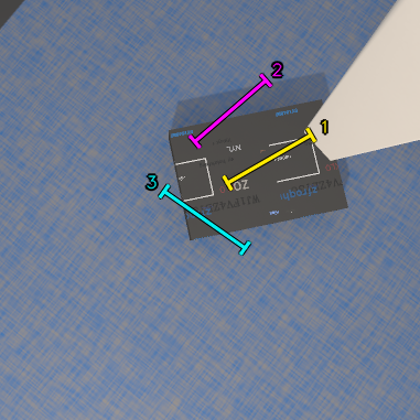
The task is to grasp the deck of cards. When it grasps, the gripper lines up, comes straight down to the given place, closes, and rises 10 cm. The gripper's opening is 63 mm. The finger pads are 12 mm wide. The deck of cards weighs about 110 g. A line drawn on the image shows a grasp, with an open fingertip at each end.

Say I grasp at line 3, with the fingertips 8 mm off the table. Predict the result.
It slips out as the fingers close.
